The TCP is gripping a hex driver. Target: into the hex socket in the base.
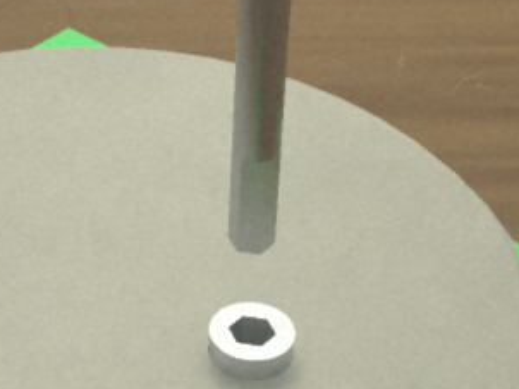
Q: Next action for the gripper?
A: Shift the hex driver 0.6 mm right and 1.3 mm to the far side. Then guide it straight in.
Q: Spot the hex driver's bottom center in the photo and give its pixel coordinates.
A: (251, 242)
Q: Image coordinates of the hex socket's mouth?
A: (252, 330)
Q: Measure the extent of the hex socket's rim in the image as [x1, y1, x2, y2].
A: [228, 315, 275, 346]
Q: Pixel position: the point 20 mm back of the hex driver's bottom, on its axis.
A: (262, 44)
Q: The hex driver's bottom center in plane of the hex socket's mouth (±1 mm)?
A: No
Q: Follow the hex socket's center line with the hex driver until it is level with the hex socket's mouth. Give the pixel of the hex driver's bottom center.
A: (244, 339)
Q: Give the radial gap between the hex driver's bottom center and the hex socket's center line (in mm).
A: 1.4 mm
